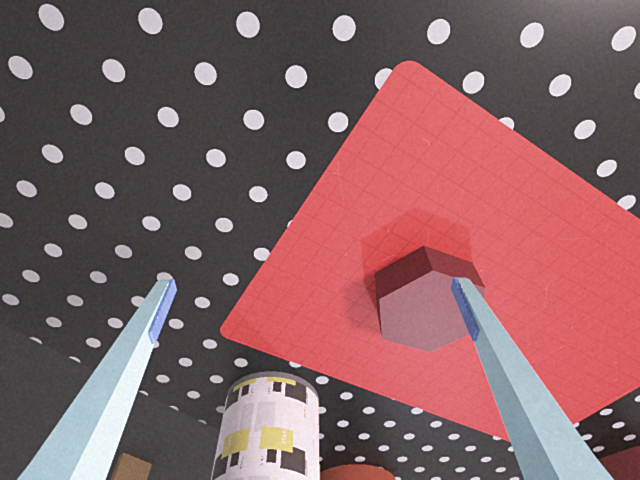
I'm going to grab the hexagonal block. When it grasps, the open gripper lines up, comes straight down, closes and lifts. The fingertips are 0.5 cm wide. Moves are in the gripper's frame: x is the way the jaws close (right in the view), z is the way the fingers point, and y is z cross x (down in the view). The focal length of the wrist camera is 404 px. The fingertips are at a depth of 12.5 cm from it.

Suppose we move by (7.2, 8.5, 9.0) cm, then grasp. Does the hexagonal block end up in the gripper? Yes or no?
Yes

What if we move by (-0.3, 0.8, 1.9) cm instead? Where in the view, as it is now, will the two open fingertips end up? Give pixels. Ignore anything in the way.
(186, 264) and (423, 263)

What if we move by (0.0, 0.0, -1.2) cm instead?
(163, 312) and (463, 310)

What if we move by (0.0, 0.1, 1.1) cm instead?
(185, 264) and (442, 262)

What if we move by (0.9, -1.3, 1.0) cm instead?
(205, 230) and (480, 229)

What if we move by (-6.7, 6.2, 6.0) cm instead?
(100, 297) and (266, 295)

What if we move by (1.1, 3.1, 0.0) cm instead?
(224, 350) and (464, 348)

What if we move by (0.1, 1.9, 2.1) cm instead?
(205, 283) and (429, 282)
